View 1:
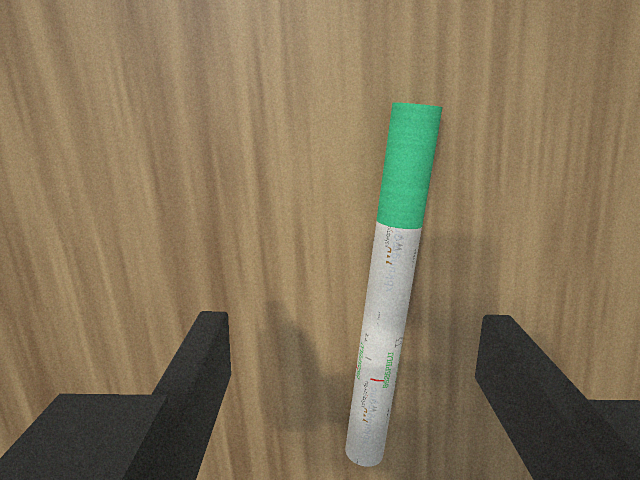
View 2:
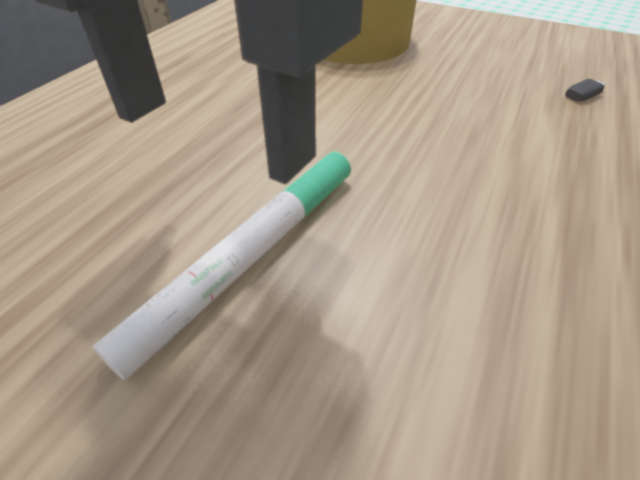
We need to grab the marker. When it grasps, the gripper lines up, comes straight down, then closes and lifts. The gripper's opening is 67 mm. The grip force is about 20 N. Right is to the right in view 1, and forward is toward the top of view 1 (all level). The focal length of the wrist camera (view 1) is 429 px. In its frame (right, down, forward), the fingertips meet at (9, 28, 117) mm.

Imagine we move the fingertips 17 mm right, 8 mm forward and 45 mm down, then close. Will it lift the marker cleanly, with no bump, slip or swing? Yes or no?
Yes
